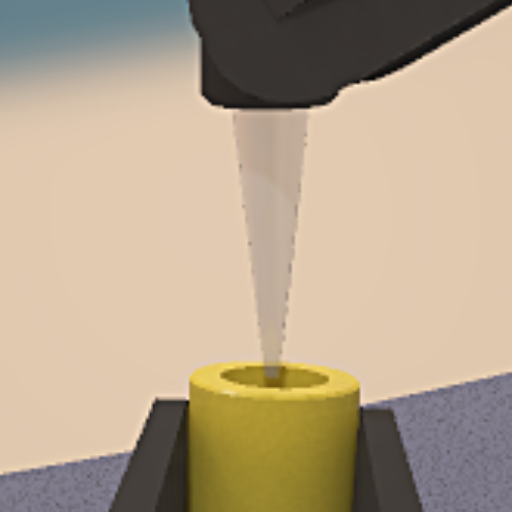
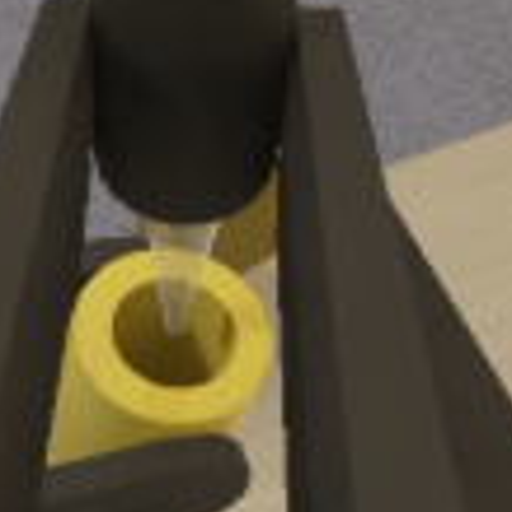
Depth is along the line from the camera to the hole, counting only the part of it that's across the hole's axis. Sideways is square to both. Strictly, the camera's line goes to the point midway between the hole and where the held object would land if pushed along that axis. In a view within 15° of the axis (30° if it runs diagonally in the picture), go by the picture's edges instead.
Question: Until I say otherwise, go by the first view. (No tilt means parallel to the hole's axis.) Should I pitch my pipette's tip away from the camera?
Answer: No.
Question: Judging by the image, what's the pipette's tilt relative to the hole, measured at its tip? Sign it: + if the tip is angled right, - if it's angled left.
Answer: 3°
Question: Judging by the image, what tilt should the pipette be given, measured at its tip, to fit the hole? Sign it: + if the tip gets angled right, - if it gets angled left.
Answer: -3°
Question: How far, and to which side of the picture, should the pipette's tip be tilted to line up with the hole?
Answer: 3° to the left
